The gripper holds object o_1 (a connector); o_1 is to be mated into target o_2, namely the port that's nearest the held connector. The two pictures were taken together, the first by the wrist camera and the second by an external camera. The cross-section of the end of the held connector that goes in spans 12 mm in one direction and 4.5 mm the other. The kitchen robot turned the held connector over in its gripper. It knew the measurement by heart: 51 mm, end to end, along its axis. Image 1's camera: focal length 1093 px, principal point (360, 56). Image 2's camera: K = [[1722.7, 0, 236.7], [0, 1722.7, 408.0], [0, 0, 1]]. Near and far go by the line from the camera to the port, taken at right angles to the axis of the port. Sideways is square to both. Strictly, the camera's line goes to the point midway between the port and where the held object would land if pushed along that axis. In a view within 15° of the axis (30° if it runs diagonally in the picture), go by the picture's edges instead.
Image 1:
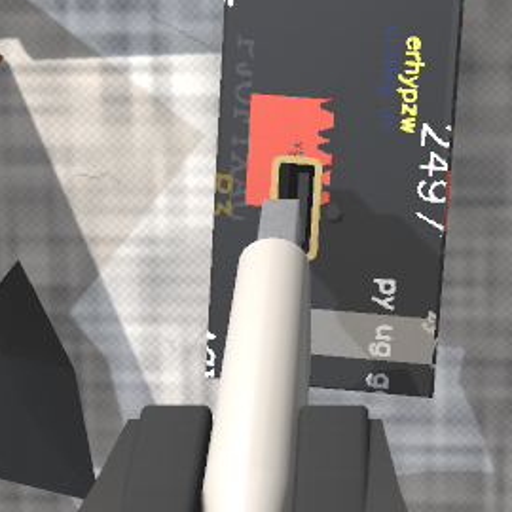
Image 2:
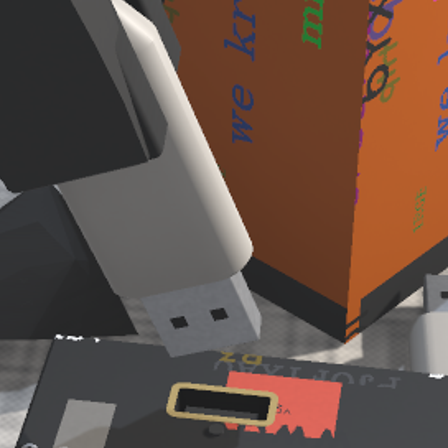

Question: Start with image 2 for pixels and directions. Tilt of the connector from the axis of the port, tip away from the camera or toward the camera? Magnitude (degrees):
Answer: 2° away
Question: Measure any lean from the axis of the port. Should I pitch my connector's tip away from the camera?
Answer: No.
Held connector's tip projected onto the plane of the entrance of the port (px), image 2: (216, 403)
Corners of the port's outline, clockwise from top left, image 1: (279, 162), (315, 164), (309, 254), (274, 251)
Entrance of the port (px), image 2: (222, 404)
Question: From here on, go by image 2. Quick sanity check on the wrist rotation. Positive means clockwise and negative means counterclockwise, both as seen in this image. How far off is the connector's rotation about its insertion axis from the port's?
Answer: -3°
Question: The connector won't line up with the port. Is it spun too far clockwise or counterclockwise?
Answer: It's spun 3° too far counterclockwise.
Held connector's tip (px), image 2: (216, 338)
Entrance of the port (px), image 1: (294, 208)
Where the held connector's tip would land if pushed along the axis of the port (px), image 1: (293, 214)
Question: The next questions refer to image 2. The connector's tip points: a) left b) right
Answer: b
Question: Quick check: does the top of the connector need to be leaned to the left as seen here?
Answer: No.
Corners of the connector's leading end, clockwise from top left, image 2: (174, 334), (262, 316), (259, 341), (170, 359)
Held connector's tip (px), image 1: (282, 238)
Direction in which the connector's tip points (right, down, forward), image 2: [0.33, 0.67, 0.66]
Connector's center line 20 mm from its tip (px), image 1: (270, 349)
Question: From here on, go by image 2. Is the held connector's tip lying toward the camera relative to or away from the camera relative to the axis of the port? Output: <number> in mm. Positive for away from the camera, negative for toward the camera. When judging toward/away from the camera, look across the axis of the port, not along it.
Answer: +0.2
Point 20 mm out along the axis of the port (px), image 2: (223, 284)
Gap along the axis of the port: 11.2 mm
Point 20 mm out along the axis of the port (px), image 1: (273, 252)
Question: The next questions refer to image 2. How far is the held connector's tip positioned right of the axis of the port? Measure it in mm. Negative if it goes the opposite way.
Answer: -0.8
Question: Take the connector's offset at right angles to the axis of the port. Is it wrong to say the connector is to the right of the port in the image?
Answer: Yes
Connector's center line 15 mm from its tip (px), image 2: (174, 251)
